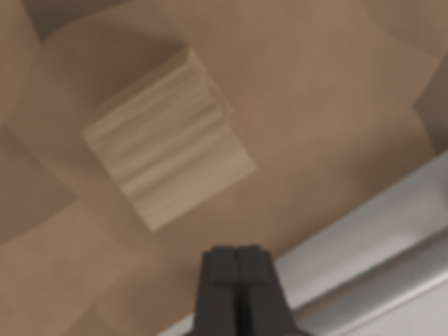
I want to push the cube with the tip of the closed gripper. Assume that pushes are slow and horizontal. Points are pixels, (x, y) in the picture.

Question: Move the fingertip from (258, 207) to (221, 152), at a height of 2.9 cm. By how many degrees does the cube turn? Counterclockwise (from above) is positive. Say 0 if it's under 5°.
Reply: 16
